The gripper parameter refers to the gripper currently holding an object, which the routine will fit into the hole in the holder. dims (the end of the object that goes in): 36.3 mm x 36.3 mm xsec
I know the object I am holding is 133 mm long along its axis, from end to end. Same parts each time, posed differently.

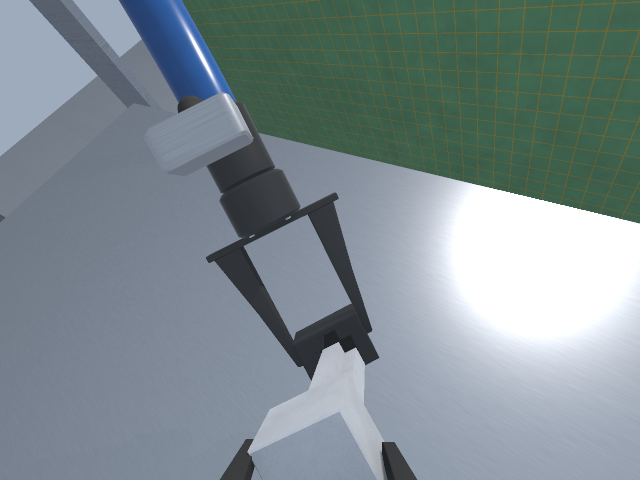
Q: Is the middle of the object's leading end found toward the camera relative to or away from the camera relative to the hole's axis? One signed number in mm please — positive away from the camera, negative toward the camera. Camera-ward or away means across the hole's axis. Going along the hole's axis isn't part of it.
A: 2.8
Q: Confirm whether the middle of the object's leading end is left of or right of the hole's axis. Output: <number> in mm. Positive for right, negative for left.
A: 3.0
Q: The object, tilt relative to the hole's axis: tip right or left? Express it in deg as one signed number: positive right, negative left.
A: 8
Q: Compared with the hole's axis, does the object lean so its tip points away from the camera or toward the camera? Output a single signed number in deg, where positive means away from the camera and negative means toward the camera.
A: -1
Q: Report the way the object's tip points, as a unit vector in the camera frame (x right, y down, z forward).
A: [0.14, -0.05, 0.99]

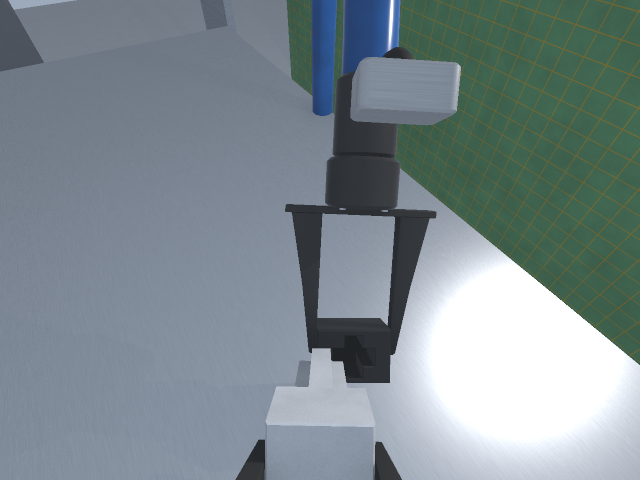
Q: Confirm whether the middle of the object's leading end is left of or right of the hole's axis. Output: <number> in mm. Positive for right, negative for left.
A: -29.6
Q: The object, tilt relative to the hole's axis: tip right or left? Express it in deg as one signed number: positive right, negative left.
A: 3
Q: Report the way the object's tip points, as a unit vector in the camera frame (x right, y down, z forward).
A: [0.01, -0.01, 1.00]

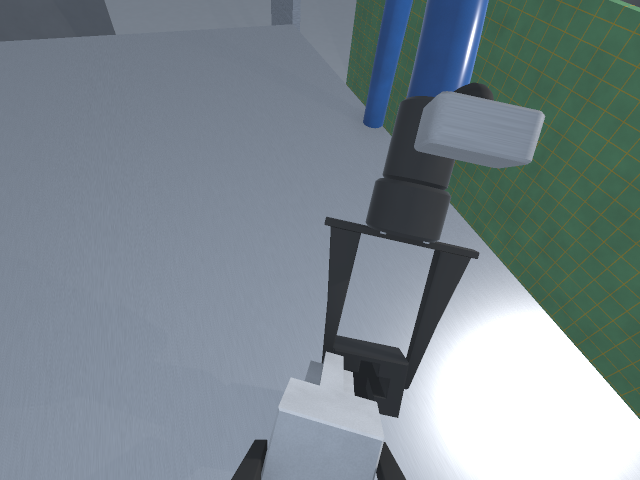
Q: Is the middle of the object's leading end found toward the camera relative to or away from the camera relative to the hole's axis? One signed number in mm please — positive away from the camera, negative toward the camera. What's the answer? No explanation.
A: -12.5
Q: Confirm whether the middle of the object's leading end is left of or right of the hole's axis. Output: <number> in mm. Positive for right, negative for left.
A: -29.1
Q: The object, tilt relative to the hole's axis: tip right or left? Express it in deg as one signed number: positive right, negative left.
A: 3
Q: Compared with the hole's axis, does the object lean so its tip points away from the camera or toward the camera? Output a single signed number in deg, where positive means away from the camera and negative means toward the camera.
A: 2
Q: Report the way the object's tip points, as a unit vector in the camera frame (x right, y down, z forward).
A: [0.07, 0.03, 1.00]

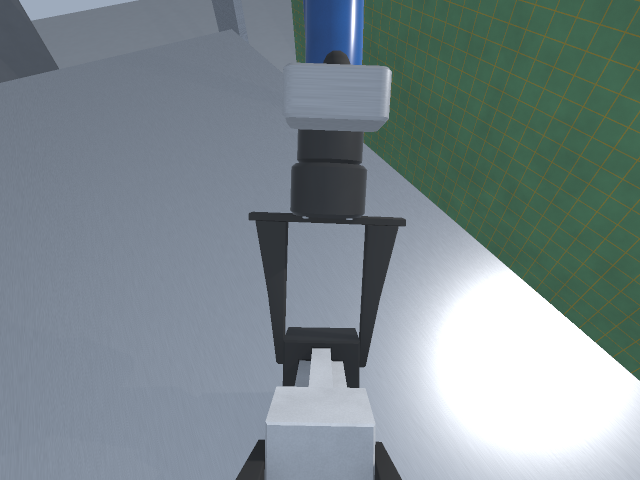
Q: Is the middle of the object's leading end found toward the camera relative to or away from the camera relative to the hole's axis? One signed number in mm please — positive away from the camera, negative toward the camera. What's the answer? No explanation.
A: 0.0
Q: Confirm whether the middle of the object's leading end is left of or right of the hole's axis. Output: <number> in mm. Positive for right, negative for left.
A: 0.0
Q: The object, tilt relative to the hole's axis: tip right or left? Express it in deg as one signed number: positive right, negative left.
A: 0
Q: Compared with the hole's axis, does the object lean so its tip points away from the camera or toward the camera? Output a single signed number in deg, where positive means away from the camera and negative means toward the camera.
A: 0
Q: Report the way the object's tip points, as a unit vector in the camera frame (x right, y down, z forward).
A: [0.01, -0.01, 1.00]

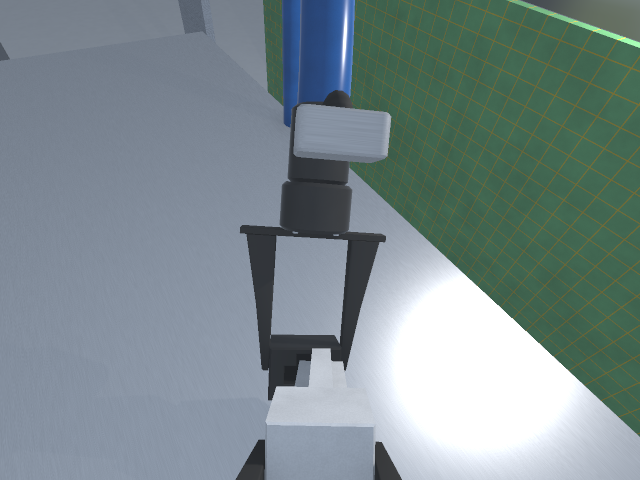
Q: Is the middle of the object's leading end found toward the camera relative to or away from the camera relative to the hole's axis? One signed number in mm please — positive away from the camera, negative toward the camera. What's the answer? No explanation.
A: -8.7
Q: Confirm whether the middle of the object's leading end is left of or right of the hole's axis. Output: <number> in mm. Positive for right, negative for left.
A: 14.4
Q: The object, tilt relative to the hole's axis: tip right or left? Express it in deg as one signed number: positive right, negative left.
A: 6
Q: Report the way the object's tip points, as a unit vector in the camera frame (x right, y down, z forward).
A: [0.01, -0.01, 1.00]

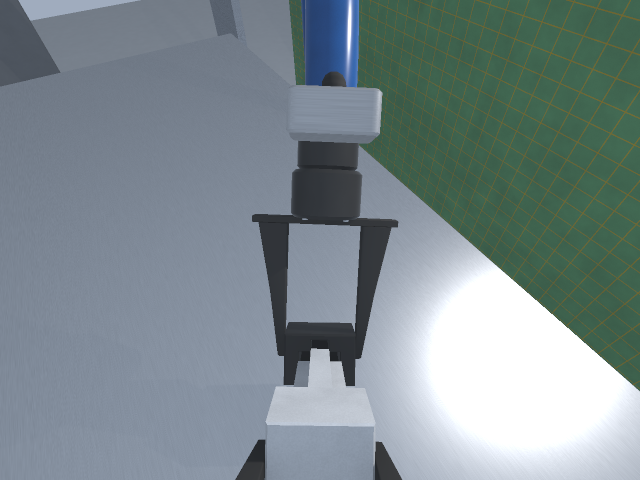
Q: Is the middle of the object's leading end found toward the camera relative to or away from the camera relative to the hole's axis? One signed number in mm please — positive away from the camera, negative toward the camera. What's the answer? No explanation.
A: 0.0
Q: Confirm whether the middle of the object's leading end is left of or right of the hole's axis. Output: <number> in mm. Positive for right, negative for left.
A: 0.2
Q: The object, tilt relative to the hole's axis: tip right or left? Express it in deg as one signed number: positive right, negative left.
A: 0
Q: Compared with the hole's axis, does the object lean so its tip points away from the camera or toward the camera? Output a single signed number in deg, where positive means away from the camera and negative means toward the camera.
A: 0
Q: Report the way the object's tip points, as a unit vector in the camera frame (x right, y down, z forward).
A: [0.00, 0.00, 1.00]

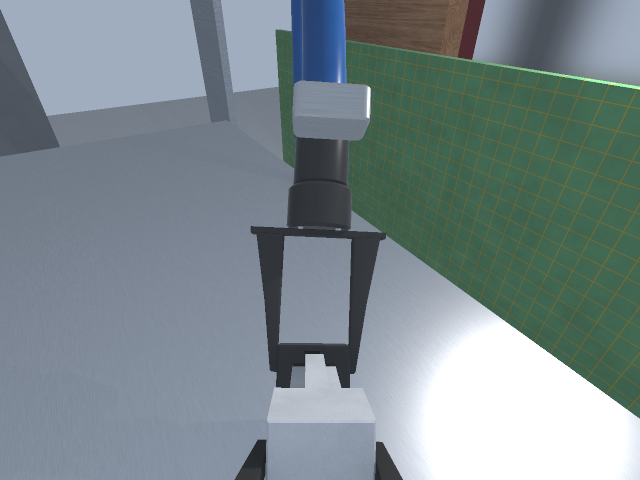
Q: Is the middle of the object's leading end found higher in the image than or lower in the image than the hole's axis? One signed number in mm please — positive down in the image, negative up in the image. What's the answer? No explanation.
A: -0.2
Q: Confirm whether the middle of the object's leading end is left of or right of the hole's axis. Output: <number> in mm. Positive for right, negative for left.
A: 0.1
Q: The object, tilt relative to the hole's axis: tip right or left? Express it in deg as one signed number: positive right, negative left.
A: 0
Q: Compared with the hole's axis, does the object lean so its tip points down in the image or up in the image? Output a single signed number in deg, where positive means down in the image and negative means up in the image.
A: -12
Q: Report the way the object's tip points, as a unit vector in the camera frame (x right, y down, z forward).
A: [-0.04, 0.03, 1.00]

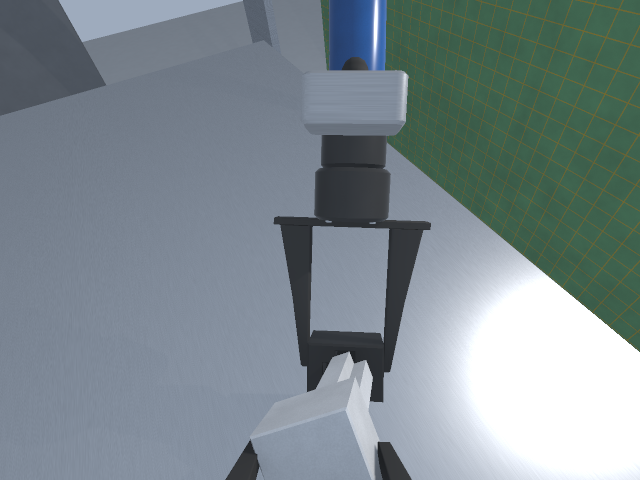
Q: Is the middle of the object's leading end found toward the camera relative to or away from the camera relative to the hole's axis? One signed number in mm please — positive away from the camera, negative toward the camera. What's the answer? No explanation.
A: 0.1
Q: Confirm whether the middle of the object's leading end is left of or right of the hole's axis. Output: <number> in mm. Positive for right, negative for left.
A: 3.5
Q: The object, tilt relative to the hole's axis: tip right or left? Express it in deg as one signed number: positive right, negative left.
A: 6
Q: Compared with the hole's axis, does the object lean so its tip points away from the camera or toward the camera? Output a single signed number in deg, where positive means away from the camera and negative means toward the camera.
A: 1
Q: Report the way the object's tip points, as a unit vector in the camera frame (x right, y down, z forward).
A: [0.20, 0.02, 0.98]
